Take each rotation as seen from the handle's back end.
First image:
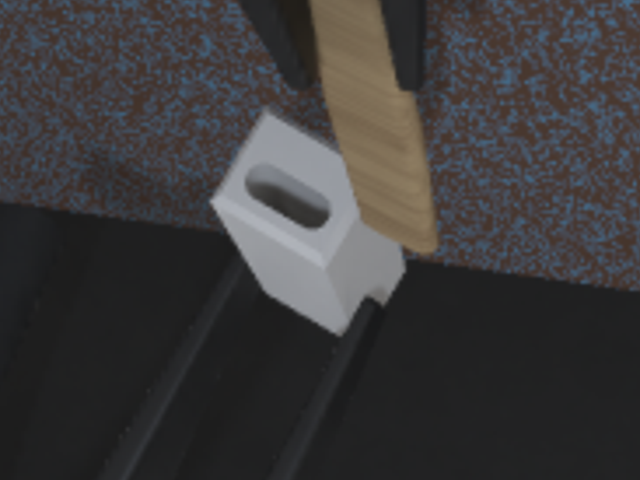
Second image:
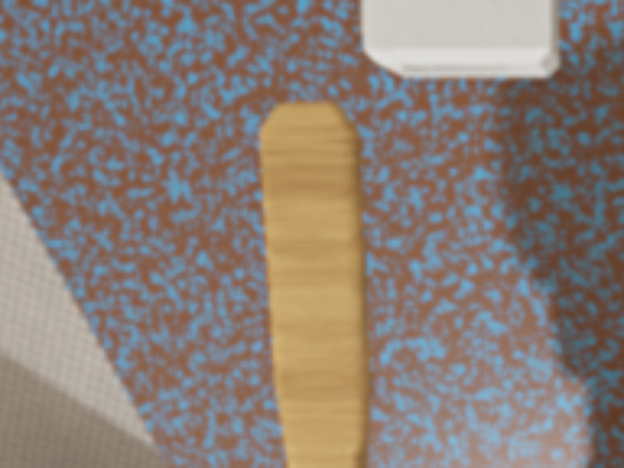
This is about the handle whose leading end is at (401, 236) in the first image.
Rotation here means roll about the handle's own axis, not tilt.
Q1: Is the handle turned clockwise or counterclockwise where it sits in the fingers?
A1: clockwise

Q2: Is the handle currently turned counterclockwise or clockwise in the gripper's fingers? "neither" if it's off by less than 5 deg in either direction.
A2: clockwise
